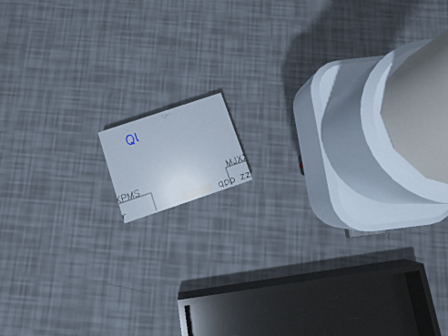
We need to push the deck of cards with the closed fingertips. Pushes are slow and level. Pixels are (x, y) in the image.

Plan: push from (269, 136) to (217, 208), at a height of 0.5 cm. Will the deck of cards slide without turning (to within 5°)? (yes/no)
no
